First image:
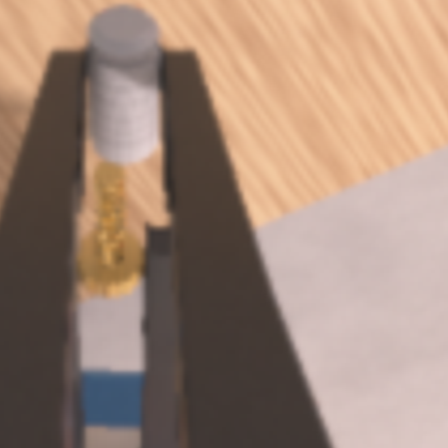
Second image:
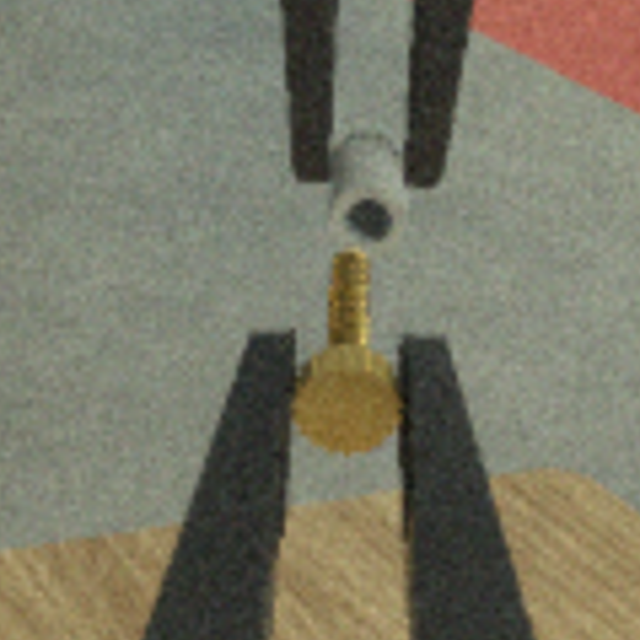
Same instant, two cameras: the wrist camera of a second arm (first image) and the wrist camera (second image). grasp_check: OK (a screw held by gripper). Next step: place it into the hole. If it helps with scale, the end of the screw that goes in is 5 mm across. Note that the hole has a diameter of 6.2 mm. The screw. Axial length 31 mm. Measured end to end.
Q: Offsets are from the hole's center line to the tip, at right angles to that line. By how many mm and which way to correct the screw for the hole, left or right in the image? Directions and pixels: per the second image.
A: 2.5 mm right

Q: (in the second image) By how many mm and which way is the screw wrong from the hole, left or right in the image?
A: 2.5 mm left

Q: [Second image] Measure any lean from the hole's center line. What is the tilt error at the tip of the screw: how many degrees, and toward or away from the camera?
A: 8.0° toward the camera

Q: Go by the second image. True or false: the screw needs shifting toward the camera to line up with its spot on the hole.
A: True

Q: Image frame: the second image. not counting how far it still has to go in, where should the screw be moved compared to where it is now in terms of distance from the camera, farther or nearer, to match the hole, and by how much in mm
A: nearer, 1.9 mm

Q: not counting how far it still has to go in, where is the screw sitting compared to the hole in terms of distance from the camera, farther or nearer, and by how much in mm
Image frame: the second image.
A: farther, 1.9 mm
